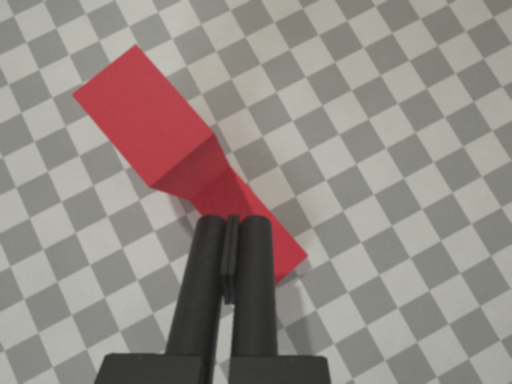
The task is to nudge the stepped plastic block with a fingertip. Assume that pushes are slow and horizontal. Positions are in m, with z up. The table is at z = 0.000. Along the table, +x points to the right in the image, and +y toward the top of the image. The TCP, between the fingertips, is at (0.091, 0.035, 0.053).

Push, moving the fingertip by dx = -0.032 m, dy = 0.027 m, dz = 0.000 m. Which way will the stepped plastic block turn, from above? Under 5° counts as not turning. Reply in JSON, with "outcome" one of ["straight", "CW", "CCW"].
{"outcome": "CW"}

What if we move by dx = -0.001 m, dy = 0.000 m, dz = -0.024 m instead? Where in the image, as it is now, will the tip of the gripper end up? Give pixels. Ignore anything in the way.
(236, 229)

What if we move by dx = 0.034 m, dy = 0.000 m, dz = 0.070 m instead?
(387, 240)
